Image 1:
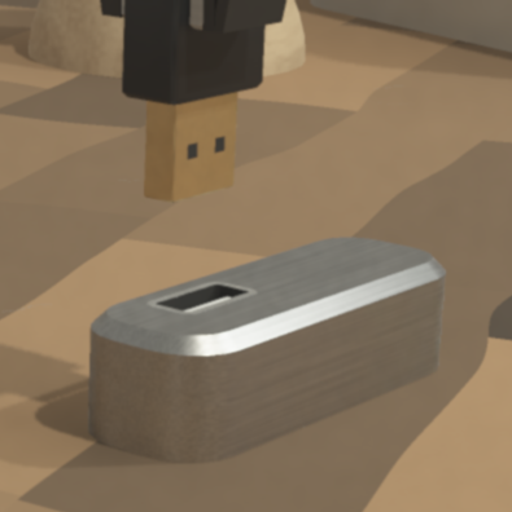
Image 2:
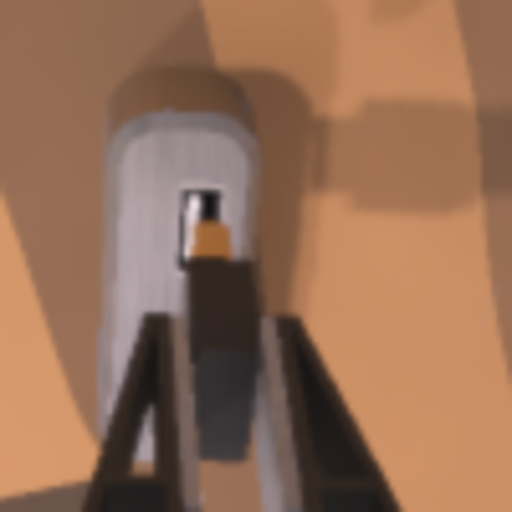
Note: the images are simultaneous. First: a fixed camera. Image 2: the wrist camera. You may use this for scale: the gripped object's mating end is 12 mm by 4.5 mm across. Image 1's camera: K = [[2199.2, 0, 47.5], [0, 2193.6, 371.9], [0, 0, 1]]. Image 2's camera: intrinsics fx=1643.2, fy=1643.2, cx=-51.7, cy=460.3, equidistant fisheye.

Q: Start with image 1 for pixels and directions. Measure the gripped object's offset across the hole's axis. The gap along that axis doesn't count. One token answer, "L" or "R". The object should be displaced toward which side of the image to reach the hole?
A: R
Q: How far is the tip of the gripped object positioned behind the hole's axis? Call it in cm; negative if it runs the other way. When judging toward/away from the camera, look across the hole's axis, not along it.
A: -0.28
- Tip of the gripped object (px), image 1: (189, 192)
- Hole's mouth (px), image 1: (202, 297)
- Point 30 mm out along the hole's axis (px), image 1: (213, 52)
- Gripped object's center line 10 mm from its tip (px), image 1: (192, 108)
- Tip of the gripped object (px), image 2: (207, 263)
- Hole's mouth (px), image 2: (199, 230)
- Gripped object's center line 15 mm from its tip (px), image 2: (214, 332)
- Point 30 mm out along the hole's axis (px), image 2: (213, 363)
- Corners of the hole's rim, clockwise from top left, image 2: (181, 188), (222, 189), (215, 272), (176, 270)
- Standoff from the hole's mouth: 1.37 cm
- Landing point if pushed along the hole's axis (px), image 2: (201, 207)
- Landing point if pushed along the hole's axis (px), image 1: (184, 303)
